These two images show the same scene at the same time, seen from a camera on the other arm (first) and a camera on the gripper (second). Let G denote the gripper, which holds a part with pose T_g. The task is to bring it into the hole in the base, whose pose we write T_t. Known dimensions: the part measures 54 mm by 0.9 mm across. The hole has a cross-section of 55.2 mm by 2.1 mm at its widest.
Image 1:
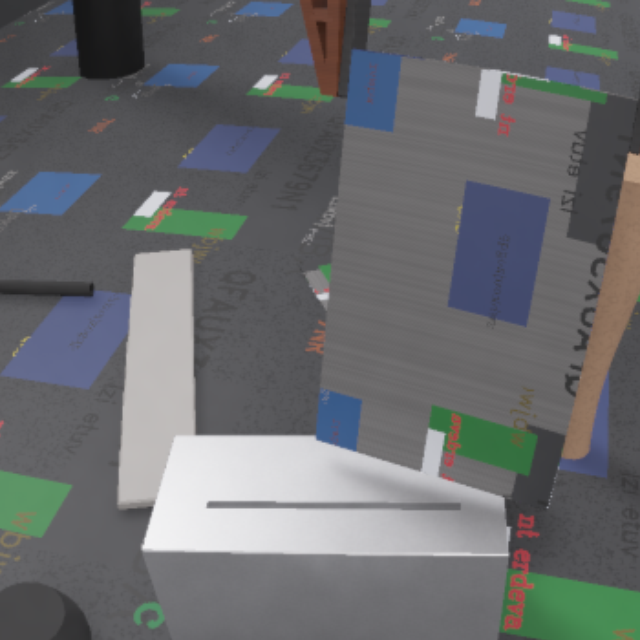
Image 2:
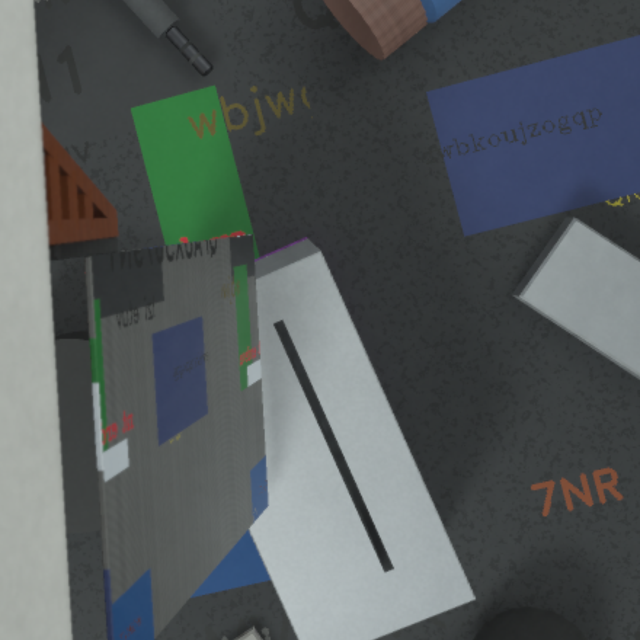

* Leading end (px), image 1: (428, 473)
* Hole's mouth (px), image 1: (332, 505)
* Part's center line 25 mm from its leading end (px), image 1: (445, 369)
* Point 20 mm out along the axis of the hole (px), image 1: (325, 436)
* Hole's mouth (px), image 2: (333, 446)
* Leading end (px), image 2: (258, 370)
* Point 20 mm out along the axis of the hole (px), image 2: (344, 474)
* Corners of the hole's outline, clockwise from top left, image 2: (273, 324), (283, 320), (393, 567), (384, 571)
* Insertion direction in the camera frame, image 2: [0.08, -0.07, 0.99]
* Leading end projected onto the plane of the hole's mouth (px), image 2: (258, 367)
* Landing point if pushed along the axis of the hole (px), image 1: (428, 482)
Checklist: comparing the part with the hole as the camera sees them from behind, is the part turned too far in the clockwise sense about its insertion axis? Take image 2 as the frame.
Yes
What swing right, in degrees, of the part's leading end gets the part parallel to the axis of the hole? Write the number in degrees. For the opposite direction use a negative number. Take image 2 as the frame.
-15
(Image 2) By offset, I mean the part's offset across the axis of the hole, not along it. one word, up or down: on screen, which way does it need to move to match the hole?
down
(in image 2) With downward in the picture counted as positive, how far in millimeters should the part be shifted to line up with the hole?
+15.8 mm
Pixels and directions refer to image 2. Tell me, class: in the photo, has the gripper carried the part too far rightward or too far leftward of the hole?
It has carried it too far leftward.
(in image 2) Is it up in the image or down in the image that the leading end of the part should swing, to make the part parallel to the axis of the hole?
Up
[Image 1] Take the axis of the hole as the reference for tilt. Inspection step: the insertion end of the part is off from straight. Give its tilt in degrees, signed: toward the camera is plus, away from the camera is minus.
12°
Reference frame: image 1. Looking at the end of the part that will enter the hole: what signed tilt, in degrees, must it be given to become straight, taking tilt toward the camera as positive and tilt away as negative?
-12°
